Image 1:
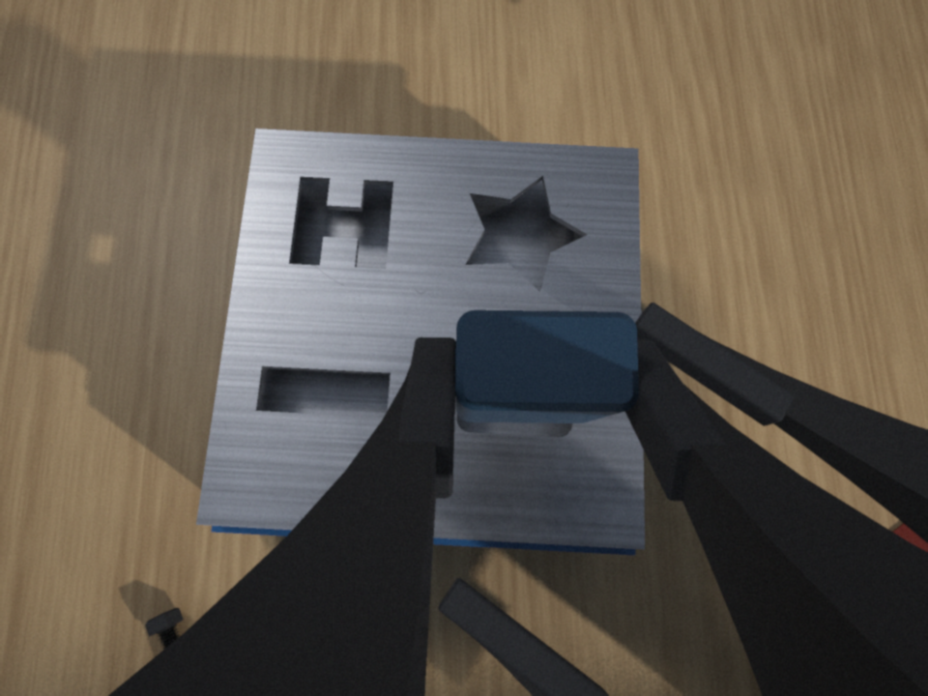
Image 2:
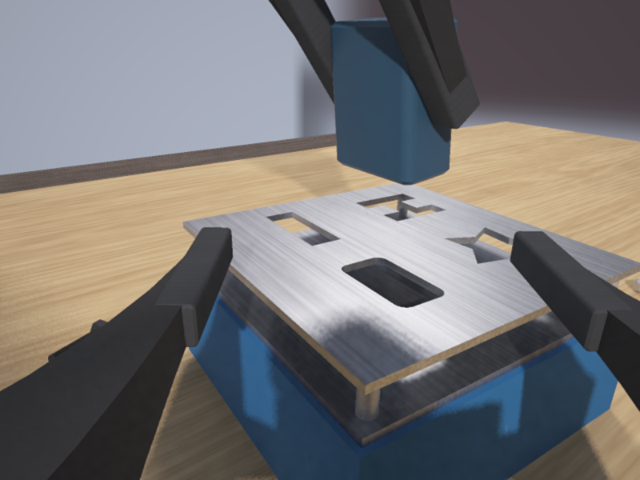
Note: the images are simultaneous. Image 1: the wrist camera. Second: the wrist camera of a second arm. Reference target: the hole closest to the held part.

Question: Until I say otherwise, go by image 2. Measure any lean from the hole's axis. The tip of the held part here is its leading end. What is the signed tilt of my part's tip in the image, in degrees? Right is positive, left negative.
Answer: 4°
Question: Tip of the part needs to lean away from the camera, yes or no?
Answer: No
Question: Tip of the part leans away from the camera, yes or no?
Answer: Yes
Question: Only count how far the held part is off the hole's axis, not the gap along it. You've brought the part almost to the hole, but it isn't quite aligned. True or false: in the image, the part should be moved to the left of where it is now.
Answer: False
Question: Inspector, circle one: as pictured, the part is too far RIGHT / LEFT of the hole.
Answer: Left
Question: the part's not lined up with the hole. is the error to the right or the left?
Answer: to the left
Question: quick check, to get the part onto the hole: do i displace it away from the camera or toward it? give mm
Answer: away from the camera, 1 mm
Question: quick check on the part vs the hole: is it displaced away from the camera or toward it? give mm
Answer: toward the camera, 1 mm
